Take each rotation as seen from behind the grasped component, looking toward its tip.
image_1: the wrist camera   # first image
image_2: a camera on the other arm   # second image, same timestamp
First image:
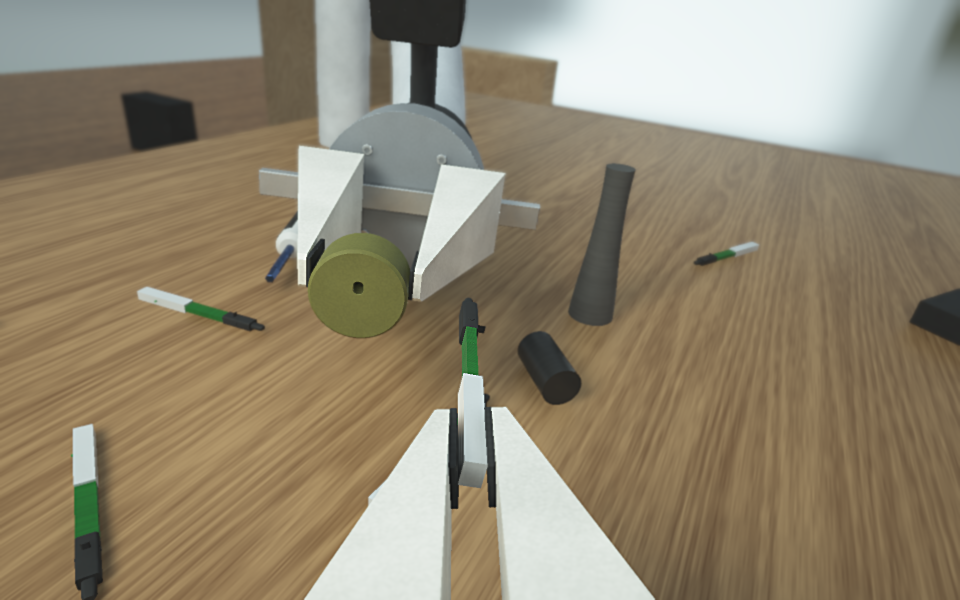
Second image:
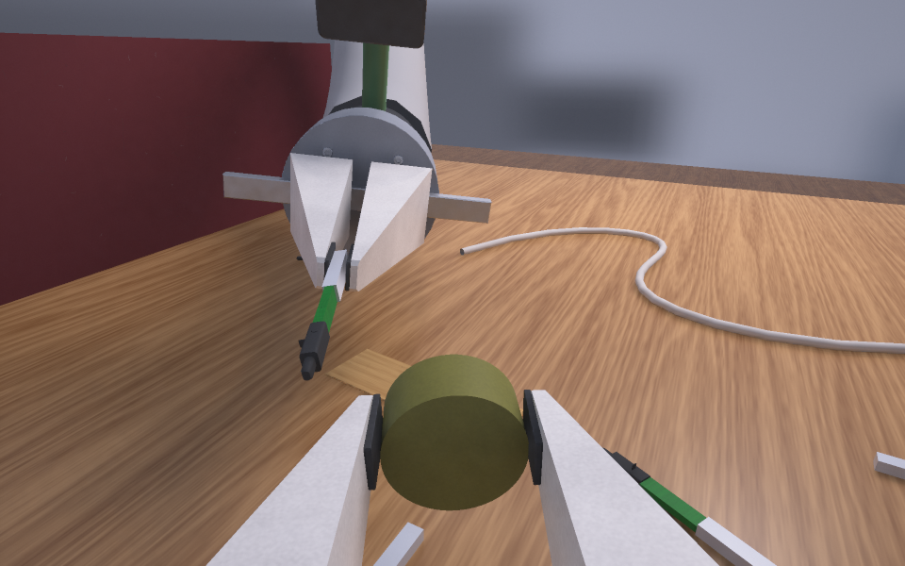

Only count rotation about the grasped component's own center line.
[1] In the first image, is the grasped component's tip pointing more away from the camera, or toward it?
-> away

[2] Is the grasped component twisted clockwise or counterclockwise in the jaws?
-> clockwise
